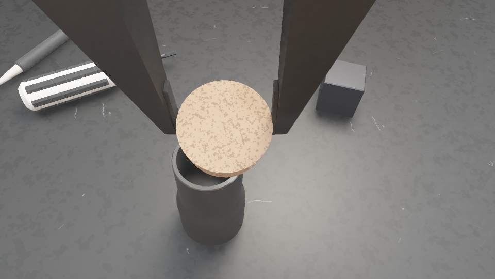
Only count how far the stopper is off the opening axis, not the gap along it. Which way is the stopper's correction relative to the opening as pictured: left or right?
Left
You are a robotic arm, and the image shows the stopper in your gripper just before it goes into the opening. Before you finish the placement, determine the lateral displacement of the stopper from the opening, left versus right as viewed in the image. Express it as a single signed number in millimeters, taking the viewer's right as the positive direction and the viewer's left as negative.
+7.5 mm
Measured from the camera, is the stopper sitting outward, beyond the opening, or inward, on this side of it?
Inward
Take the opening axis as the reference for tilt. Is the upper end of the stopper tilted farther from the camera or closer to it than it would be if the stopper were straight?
closer
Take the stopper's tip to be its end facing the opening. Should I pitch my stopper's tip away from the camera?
No.
